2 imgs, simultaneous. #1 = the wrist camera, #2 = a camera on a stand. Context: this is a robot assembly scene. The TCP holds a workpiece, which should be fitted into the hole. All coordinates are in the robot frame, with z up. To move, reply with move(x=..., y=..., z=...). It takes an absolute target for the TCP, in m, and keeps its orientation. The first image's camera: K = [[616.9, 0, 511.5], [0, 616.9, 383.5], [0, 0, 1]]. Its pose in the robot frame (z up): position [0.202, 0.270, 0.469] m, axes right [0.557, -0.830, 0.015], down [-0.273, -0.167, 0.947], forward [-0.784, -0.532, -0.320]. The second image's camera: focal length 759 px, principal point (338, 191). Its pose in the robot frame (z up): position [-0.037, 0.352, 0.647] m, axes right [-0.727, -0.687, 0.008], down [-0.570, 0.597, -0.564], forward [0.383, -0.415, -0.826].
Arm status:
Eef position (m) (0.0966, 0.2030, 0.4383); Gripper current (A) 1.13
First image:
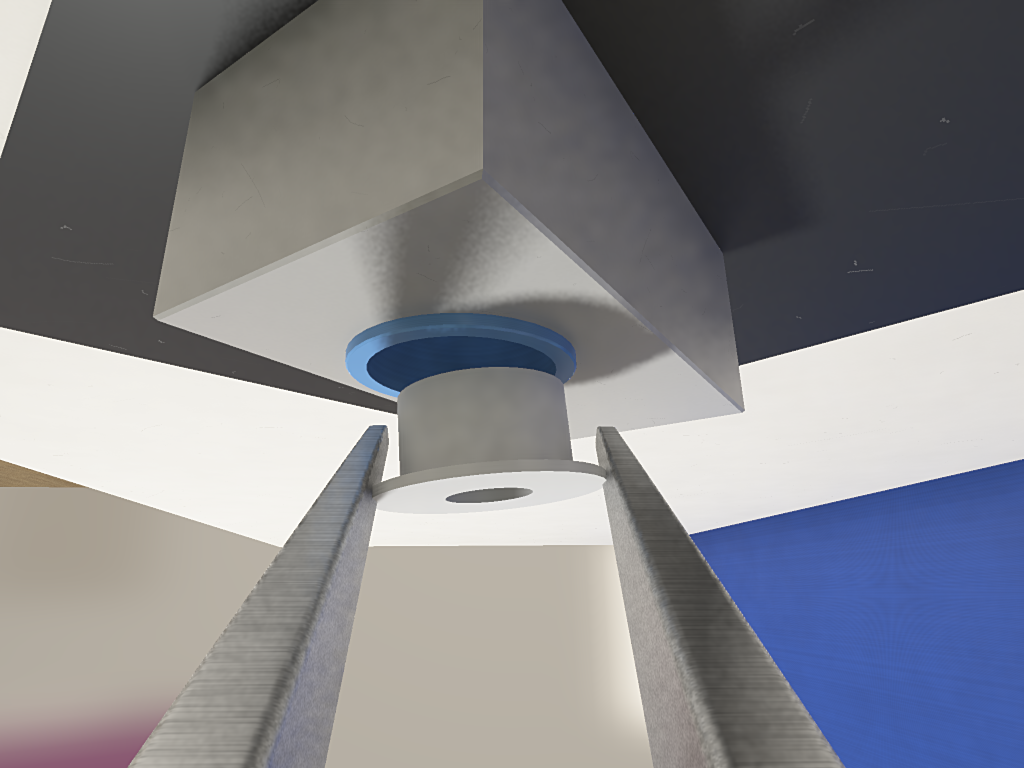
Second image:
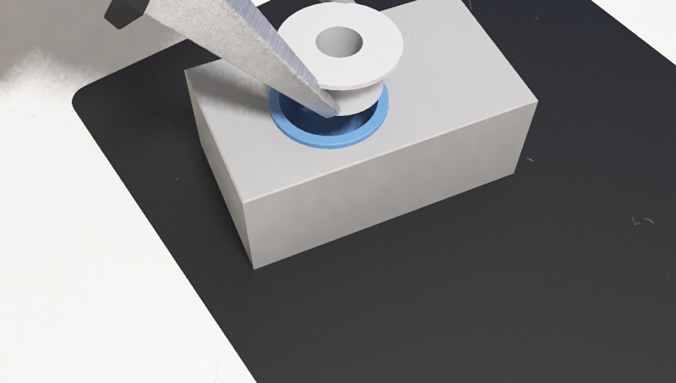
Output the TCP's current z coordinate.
0.4383 m
